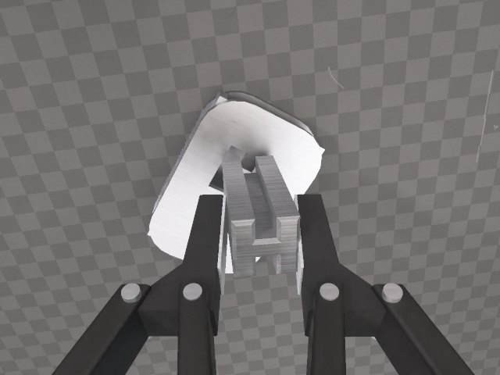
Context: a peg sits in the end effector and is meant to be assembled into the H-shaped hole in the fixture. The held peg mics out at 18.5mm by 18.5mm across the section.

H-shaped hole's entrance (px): (241, 176)
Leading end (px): (247, 179)
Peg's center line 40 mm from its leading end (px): (262, 235)
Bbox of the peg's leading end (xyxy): [225, 157, 269, 199]
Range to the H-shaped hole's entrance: 15.7 cm
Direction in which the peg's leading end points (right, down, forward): [-0.11, -0.42, 0.90]
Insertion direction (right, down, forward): [-0.07, -0.49, 0.87]
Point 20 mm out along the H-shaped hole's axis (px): (244, 203)
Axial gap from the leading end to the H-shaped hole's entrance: 2.7 mm
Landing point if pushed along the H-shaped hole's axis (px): (247, 175)
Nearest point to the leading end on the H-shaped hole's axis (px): (242, 179)
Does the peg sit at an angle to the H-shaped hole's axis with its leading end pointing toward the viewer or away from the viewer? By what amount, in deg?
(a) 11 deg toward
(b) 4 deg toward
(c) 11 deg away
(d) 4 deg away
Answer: d
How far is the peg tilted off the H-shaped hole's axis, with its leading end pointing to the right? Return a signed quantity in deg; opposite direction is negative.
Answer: -3
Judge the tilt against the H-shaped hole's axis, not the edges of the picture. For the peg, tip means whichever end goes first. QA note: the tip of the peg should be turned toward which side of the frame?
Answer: Right
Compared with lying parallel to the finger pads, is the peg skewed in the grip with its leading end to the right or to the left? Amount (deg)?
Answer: Left, 8 deg
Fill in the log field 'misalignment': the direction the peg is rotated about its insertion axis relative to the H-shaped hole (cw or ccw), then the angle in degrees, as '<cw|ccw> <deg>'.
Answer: ccw 30
